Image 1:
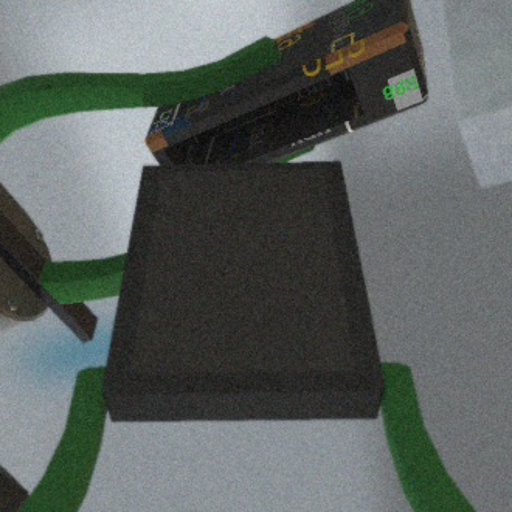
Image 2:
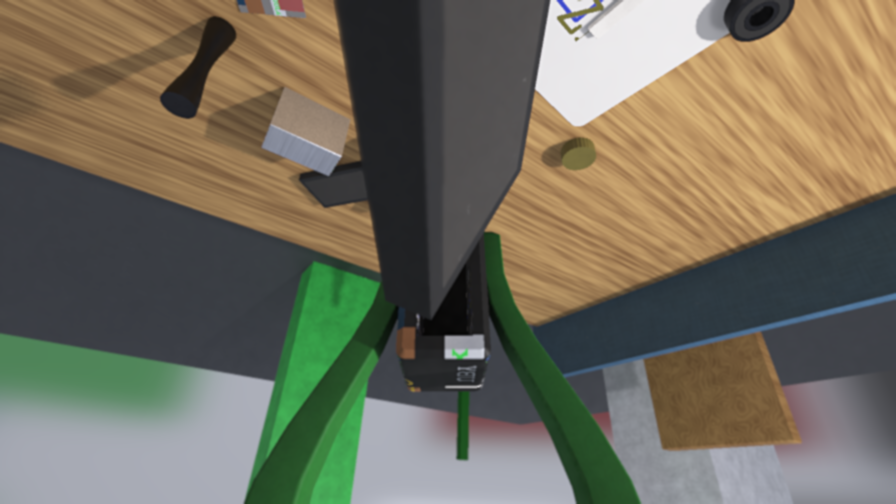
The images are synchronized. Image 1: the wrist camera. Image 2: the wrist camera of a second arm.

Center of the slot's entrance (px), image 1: (259, 132)
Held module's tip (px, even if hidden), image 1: (241, 178)
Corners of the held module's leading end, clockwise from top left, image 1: (146, 166), (337, 162), (334, 190), (150, 194)
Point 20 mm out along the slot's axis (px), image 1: (252, 169)
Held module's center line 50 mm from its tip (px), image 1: (242, 285)
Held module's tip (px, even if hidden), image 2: (463, 228)
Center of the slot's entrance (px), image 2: (445, 238)
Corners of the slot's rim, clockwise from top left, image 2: (424, 165), (466, 165), (473, 335), (416, 335)
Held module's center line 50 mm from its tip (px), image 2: (475, 19)
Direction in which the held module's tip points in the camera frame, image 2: [-0.01, 0.68, 0.74]
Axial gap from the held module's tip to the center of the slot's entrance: 13.6 mm
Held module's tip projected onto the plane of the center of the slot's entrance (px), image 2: (462, 257)
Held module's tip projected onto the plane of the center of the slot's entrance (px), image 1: (246, 153)

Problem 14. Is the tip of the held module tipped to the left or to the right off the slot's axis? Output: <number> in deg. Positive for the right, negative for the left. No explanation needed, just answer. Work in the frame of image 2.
0

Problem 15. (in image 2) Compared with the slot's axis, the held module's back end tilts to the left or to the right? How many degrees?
0°

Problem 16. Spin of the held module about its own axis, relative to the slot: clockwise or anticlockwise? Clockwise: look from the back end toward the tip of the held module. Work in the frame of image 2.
Clockwise

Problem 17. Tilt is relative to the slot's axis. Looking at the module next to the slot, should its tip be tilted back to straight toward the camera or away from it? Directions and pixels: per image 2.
Its tip should be tilted back away from the camera.

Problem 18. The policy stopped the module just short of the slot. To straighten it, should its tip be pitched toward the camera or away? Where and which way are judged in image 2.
Its tip should be pitched away from the camera.

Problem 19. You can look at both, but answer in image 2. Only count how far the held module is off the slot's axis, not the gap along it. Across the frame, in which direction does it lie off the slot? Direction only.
right

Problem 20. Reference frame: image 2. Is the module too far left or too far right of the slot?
right

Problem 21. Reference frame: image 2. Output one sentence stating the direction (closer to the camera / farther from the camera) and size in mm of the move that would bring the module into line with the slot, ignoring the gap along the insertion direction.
Move it 6.7 mm farther from the camera.
